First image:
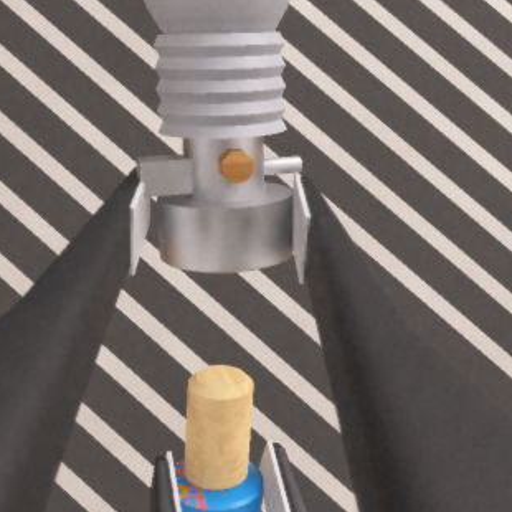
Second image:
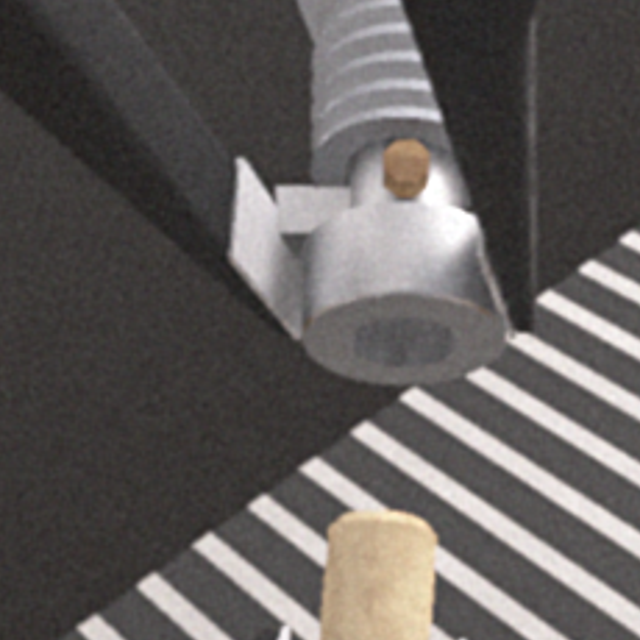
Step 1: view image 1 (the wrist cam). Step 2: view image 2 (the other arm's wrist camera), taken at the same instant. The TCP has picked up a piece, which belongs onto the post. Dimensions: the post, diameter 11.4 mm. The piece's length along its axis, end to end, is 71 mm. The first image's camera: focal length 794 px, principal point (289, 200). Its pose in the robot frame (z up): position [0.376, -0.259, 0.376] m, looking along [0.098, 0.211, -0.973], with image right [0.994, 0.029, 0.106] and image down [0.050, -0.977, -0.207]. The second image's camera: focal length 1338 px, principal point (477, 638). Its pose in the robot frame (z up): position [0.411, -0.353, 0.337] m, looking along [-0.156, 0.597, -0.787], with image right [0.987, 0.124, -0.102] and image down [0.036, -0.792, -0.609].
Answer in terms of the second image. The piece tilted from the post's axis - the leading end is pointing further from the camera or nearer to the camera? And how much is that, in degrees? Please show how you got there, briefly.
Leading end at (404, 343)
30 mm back along its center line: (403, 105)
If it were straight, that would be at (423, 97)
The difference has a component of 9.1 px further from the camera
At about 4.93 px/mm, that's 9.1 / 4.93 = 1.8 mm
Its tail end leans asin(1.8 / 30) = 3° that way, so its leading end points nearer to the camera
Final answer: Nearer, 3°
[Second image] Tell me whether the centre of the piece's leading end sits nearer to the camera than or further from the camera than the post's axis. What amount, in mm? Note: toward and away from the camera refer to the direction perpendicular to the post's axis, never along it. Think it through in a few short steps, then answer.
The second image: leading end at (404, 343), post at (383, 521)
The first image: leading end at (227, 253), post at (221, 376)
Let g be the gap along the axis, d the offset away from the second image's camera, and s the offset to the right in the second image
s ≈ 0.7 mm
In the second image it looks 19.9 mm out along the axis: 0.97 g - 0.26 d = 19.9
In the first image it looks 20.5 mm out along the axis: 0.89 g + 0.44 d + 0.12 s = 20.5
Solving: g = 21.4 mm, d = 3.2 mm
Final answer: Further, 3.2 mm
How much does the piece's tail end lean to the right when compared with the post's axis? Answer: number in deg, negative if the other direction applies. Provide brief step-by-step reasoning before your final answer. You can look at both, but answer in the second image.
Leading end at (404, 343)
30 mm back along its center line: (403, 105)
If it were straight, that would be at (423, 97)
The difference has a component of 20.0 px to the left
At about 8.68 px/mm, that's 20.0 / 8.68 = 2.3 mm
Its tail end leans asin(2.3 / 30) = 4° that way, so its leading end points to the right
Final answer: -4
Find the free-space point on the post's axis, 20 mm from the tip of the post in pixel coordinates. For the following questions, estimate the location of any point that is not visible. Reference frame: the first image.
(227, 267)
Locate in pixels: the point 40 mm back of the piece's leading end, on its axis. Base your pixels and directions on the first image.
(218, 13)
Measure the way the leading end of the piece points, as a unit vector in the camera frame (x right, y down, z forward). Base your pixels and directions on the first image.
[0.02, 0.98, 0.21]
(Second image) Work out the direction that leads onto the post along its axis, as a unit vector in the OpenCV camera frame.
[-0.06, 0.98, -0.18]
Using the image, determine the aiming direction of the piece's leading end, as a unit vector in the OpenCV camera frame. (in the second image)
[0.02, 0.97, -0.23]
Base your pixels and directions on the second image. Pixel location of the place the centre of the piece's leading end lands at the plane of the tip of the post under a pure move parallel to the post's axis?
(389, 529)
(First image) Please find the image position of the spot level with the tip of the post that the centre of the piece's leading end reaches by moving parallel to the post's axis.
(220, 368)
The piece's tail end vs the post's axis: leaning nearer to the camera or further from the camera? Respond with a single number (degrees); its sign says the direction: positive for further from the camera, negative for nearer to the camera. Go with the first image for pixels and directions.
2
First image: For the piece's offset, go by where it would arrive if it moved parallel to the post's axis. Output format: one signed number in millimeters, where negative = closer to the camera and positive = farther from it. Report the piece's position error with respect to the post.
3.1
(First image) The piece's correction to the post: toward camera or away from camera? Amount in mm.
Toward camera, 3.1 mm.
